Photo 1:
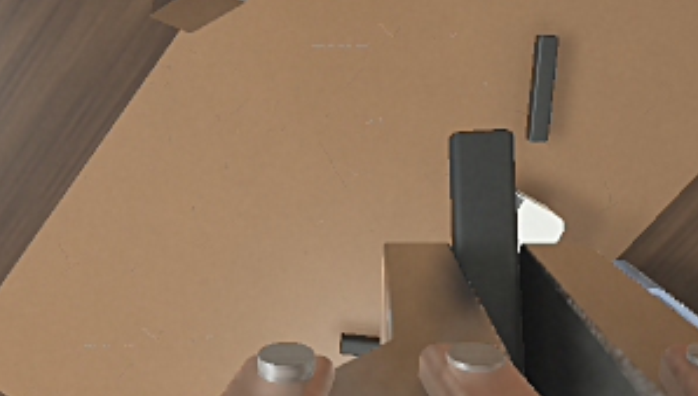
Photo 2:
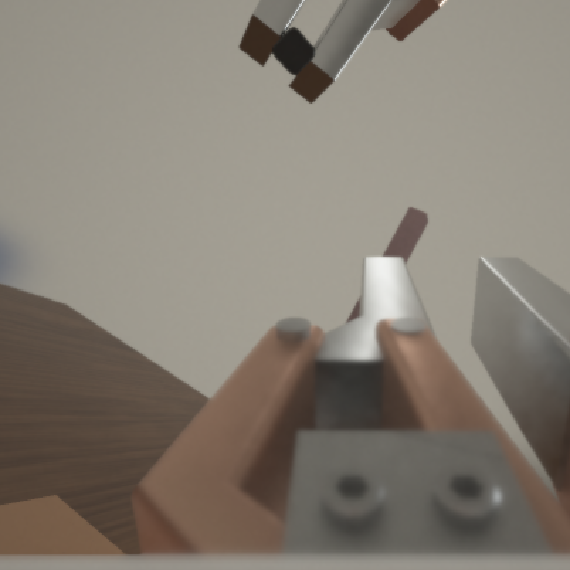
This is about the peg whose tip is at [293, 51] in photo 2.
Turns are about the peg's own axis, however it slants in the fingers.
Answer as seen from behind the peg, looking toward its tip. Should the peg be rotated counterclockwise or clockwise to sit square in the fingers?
clockwise
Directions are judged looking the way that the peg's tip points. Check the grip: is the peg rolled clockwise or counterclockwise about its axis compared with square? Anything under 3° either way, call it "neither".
counterclockwise
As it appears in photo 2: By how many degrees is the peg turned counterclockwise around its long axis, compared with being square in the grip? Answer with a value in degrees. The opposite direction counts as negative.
-10
